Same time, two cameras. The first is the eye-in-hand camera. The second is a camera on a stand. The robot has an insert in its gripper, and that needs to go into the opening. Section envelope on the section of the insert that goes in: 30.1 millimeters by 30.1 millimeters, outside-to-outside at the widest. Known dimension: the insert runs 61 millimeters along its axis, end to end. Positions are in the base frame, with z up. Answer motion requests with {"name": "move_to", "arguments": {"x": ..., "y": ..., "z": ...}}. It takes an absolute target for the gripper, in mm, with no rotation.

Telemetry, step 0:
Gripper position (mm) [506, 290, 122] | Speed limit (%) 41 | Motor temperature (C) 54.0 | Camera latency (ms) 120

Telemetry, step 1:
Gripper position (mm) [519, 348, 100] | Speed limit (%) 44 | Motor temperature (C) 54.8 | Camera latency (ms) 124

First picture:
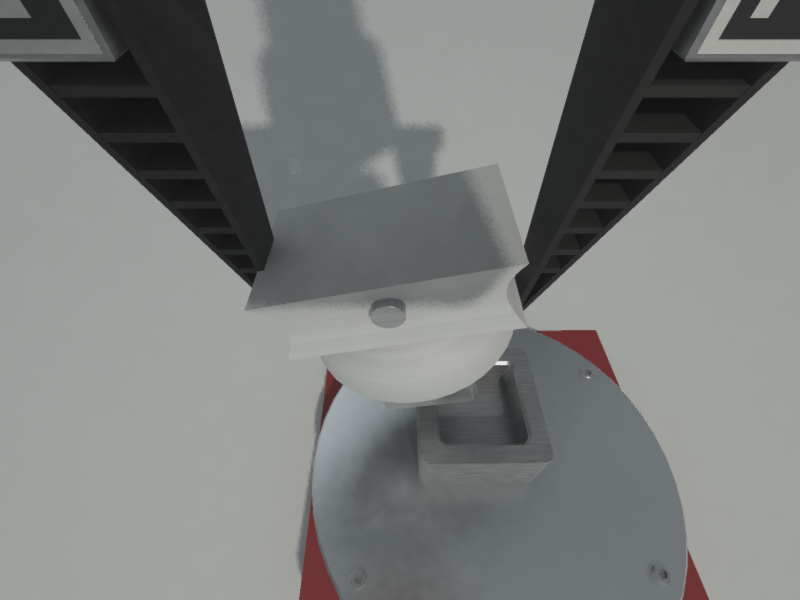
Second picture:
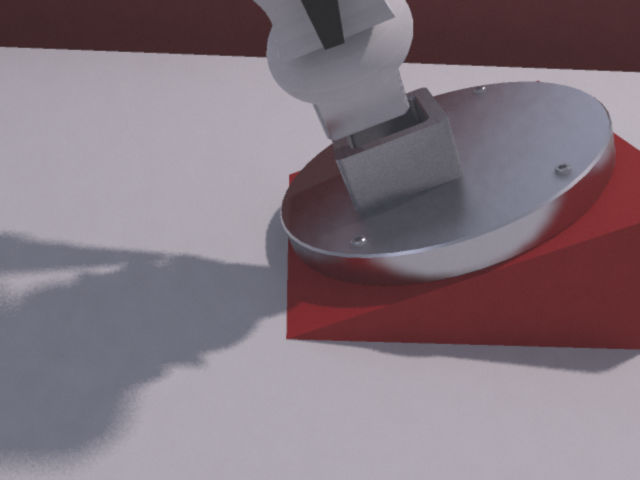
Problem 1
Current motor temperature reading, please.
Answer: 54.8 C
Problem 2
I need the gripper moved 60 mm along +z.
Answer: {"name": "move_to", "arguments": {"x": 519, "y": 348, "z": 160}}
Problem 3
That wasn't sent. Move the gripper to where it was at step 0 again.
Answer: {"name": "move_to", "arguments": {"x": 506, "y": 290, "z": 122}}
